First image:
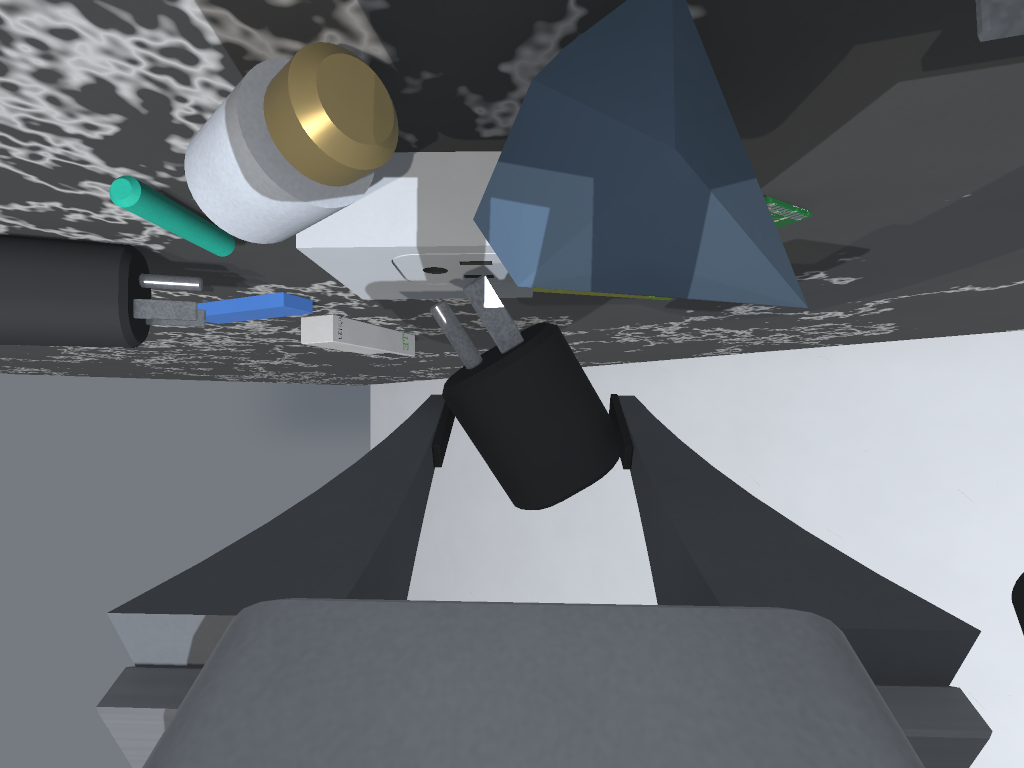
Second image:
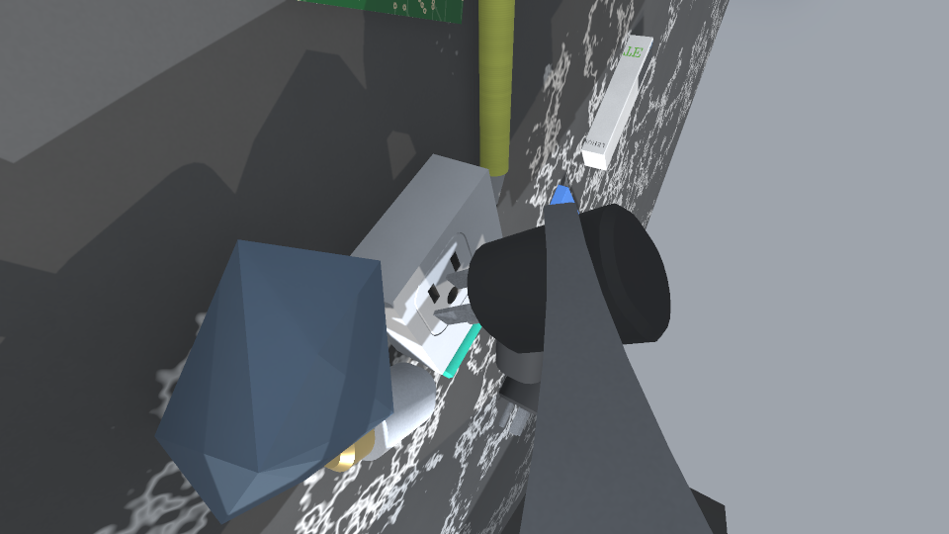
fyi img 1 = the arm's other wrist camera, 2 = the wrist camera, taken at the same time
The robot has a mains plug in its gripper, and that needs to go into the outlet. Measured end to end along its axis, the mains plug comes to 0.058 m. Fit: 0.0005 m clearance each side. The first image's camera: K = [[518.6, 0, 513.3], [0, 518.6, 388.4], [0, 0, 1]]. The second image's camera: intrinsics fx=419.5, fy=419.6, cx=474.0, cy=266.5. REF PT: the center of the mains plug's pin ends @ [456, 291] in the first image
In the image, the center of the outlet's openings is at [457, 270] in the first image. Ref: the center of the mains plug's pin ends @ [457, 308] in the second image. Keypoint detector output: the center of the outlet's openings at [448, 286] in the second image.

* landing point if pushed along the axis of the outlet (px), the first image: [456, 264]
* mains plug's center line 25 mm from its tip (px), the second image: [522, 295]
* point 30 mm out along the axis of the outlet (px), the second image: [533, 322]
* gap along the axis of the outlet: 6.9 mm
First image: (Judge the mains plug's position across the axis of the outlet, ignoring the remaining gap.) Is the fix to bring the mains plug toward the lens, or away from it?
Away from the lens, 5.6 mm.
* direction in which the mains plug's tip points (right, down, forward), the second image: [-0.74, 0.20, 0.64]
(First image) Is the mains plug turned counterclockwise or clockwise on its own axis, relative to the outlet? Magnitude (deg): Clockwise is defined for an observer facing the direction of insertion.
2° counterclockwise
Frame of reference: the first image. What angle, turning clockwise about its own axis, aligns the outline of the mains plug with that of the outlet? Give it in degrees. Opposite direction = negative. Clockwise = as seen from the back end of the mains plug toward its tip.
2
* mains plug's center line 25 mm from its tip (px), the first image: [508, 374]
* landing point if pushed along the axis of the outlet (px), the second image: [439, 299]
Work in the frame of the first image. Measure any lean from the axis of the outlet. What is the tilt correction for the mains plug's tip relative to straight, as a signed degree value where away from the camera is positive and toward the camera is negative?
+15°
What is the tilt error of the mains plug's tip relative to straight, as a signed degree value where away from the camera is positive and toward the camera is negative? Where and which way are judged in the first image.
-15°
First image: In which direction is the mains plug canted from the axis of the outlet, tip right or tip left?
left
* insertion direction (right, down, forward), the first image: [-0.01, -1.00, 0.05]
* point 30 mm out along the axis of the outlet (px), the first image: [459, 385]
